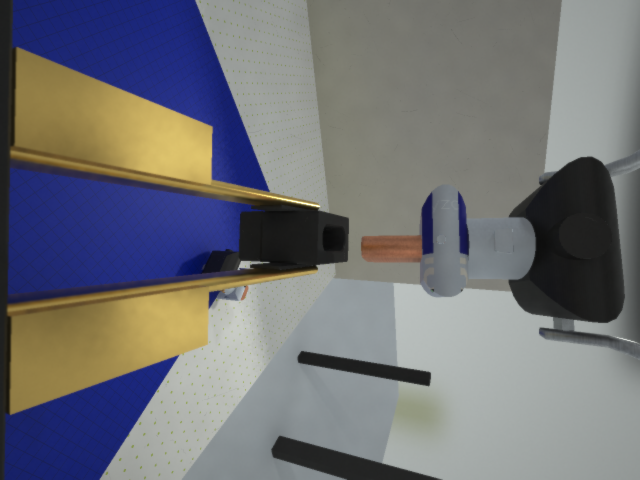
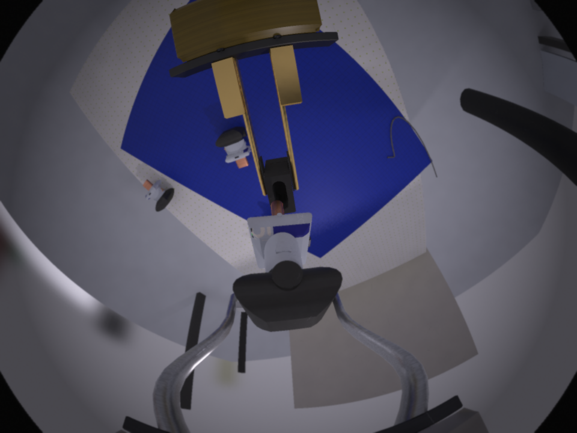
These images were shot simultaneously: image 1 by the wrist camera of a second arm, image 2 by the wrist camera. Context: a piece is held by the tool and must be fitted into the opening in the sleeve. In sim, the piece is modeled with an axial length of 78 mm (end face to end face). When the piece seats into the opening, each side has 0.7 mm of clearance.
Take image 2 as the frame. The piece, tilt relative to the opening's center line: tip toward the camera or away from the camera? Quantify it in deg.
8° toward
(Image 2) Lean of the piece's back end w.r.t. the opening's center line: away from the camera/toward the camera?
Away
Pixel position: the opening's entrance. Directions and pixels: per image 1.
(334, 238)
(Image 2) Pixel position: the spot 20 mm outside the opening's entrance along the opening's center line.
(281, 212)
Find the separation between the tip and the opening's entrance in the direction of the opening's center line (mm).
10.3
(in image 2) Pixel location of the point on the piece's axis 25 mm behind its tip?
(280, 240)
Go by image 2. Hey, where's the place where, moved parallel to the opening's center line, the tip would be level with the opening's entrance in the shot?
(276, 203)
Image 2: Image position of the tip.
(277, 211)
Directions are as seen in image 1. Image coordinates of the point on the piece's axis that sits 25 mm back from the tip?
(432, 249)
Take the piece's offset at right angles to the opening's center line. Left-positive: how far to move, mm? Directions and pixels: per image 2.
-3.0 mm
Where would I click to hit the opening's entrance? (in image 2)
(280, 196)
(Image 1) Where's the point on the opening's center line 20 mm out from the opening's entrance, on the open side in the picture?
(386, 240)
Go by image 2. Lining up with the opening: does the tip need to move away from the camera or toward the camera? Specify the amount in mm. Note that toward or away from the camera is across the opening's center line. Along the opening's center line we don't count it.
6.3 mm toward
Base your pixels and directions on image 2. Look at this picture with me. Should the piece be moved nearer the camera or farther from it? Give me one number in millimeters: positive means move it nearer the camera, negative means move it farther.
+6.3 mm
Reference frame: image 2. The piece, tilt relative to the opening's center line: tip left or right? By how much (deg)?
3° left
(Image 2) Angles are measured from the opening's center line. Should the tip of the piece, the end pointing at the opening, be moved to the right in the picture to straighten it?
Yes
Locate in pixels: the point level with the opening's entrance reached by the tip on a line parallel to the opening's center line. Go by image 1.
(339, 248)
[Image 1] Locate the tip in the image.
(364, 249)
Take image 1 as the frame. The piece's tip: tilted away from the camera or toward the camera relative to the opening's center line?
Toward
